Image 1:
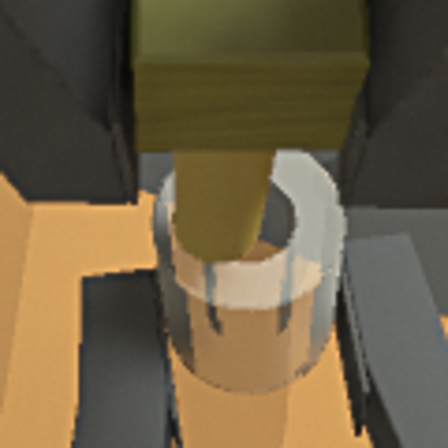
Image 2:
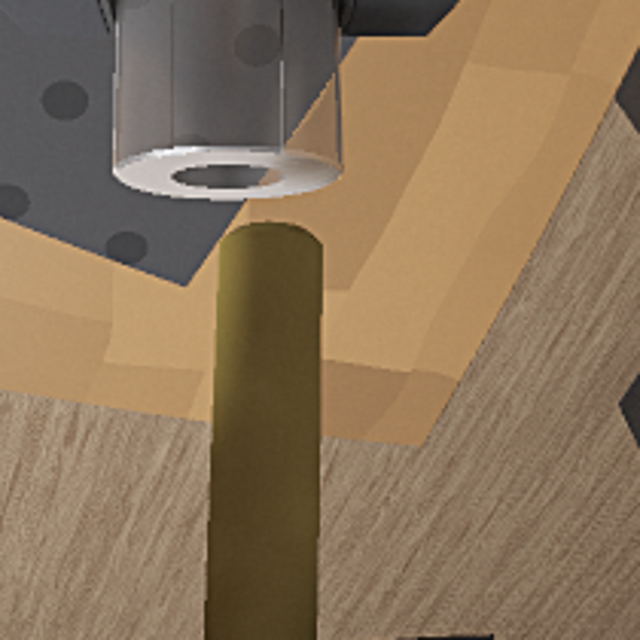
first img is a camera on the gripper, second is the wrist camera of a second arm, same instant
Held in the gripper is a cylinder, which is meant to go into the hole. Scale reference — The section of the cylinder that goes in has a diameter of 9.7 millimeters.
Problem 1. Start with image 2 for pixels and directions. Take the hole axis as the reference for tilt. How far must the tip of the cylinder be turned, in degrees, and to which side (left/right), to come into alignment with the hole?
2 degrees, left
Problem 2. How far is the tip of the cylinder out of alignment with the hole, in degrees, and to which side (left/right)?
2 degrees, right
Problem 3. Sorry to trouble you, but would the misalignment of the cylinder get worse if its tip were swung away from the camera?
Yes
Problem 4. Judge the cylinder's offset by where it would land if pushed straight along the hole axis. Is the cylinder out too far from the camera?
No
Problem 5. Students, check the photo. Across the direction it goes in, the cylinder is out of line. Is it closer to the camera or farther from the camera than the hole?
Closer
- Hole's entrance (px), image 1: (248, 219)
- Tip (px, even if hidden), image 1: (216, 224)
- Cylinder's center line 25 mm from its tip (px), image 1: (225, 147)
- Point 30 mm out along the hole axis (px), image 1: (246, 86)
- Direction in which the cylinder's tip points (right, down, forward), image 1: [-0.09, 0.34, 0.94]
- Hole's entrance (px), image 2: (228, 177)
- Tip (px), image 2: (271, 234)
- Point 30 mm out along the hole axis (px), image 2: (229, 488)
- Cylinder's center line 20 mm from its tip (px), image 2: (265, 446)
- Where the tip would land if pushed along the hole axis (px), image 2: (270, 170)
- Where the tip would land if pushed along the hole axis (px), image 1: (217, 247)
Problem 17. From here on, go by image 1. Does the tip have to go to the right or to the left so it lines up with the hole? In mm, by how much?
4 mm right
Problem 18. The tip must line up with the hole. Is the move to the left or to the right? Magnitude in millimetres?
4 mm right
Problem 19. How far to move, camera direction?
3 mm away from the camera.
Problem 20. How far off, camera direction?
3 mm too close to the camera.
